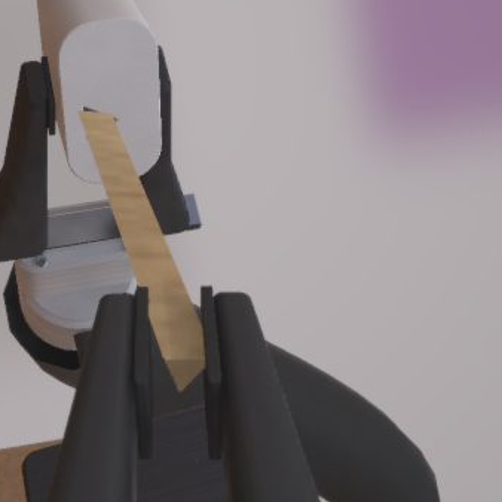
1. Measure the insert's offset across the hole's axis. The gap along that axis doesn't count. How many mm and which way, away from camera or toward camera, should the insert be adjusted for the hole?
8 mm away from the camera.
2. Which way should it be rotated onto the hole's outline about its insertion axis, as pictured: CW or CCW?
CW
